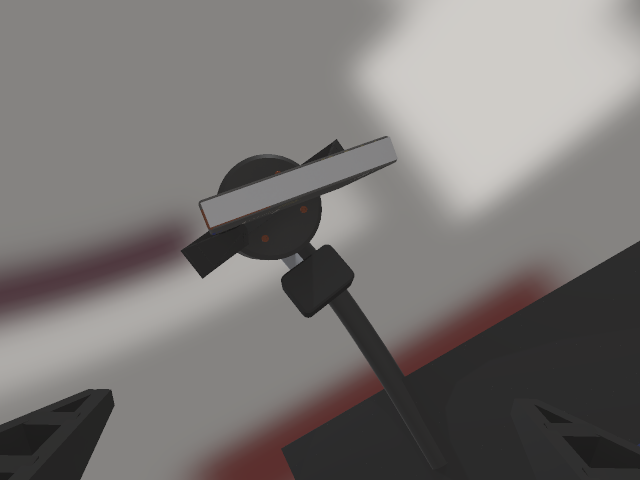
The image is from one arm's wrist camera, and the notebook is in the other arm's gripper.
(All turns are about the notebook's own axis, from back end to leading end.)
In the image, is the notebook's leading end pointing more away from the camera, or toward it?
toward
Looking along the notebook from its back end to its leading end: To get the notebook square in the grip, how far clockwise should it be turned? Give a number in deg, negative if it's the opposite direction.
15.7
